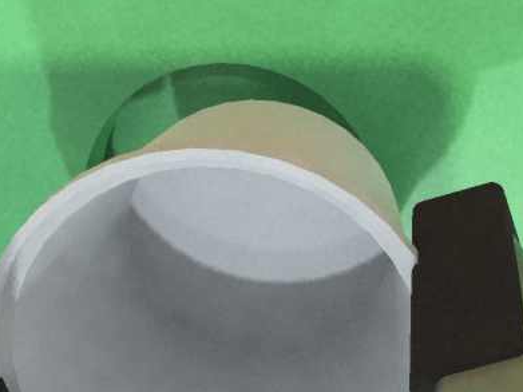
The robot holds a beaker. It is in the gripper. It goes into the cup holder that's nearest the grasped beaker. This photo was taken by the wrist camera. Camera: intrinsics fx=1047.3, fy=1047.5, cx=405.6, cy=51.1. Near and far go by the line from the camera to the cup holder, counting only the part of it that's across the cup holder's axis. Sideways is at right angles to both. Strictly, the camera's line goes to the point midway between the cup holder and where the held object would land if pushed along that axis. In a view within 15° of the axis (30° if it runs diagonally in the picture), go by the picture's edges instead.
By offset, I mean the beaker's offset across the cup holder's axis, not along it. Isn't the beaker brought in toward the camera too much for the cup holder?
Yes
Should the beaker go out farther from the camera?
Yes
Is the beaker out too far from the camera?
No
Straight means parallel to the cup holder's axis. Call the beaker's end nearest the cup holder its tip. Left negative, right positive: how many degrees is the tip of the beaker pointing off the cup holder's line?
-3°
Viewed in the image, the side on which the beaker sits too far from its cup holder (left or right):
Right
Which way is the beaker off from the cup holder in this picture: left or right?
right
